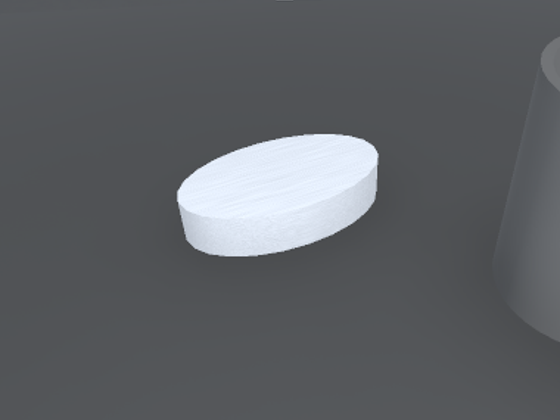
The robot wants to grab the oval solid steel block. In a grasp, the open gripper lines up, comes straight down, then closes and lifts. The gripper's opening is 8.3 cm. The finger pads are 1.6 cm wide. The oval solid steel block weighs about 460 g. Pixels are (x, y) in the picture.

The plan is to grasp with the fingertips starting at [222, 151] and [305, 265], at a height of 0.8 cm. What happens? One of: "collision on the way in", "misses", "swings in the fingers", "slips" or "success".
success
